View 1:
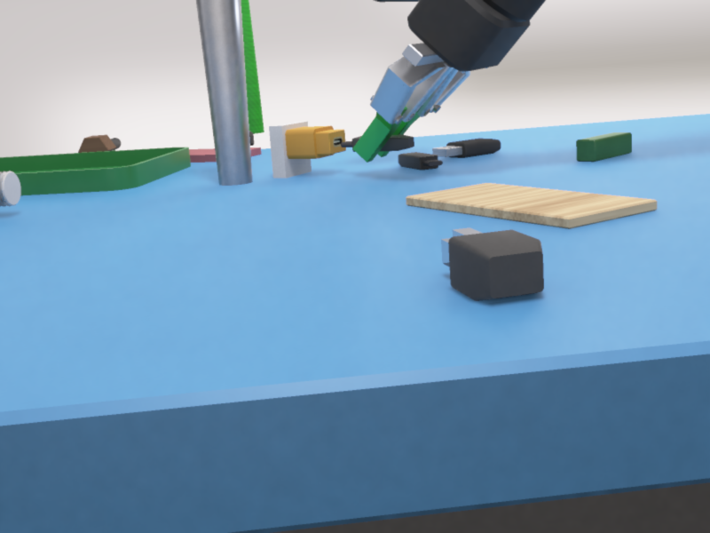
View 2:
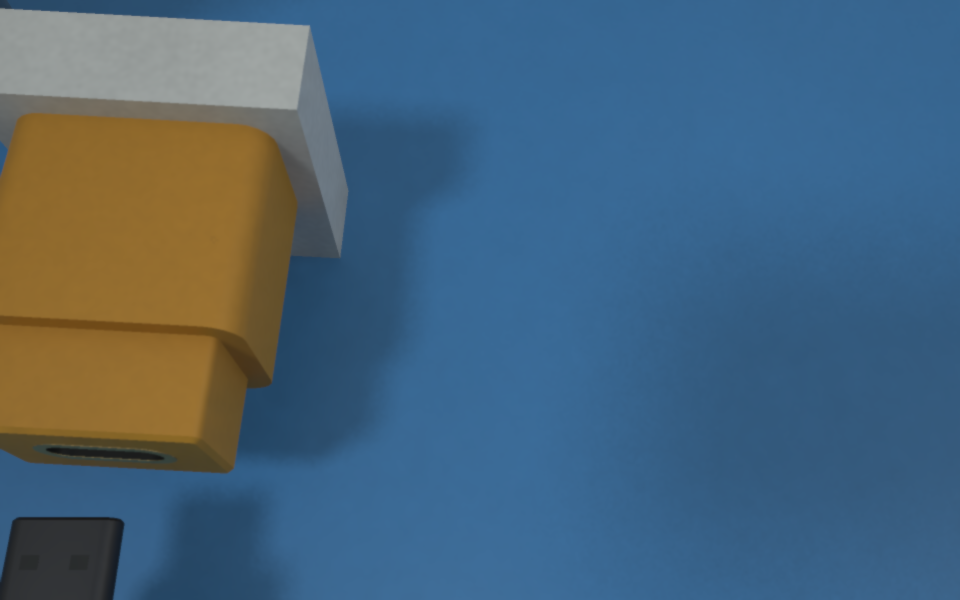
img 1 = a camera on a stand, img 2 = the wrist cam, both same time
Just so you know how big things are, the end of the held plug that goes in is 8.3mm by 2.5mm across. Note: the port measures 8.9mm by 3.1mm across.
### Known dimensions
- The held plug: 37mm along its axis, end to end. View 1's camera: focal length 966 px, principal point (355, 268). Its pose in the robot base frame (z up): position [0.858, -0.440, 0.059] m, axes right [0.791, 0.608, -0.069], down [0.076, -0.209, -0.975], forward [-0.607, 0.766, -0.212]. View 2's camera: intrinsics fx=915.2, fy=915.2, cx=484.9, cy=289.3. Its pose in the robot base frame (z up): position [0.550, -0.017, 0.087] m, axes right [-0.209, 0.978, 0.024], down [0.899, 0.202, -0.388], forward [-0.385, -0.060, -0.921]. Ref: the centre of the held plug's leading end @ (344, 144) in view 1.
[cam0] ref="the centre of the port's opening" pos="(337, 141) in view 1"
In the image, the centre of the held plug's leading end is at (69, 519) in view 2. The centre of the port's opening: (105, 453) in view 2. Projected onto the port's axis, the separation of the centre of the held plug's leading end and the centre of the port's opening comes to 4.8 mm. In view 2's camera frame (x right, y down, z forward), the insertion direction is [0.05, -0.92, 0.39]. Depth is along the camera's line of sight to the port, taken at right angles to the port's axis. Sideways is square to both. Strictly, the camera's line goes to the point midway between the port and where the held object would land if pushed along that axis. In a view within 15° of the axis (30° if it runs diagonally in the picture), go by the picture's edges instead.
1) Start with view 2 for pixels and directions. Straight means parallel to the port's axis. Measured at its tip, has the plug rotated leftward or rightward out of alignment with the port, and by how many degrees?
Leftward, 2.6°
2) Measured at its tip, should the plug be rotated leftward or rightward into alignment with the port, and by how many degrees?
Rightward, 2.6°
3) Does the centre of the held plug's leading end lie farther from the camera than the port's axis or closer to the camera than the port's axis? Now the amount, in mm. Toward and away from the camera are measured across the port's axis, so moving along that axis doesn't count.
farther, 2.0 mm
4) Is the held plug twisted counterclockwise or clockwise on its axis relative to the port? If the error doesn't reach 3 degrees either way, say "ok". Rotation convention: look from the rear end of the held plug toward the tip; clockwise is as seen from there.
ok
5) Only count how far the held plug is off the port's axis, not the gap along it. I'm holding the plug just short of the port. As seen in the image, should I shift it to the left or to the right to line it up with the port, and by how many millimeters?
To the right, 1.6 mm
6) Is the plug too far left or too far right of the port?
left
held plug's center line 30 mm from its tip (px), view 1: (397, 142)
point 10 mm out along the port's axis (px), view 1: (354, 141)
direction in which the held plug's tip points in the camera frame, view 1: [-0.90, -0.03, 0.43]
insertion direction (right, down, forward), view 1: [-0.88, -0.04, 0.48]
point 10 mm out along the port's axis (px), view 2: (76, 590)
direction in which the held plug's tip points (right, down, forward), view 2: [0.00, -0.92, 0.39]
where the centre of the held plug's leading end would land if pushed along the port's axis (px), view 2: (83, 455)
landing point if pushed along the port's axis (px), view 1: (336, 144)
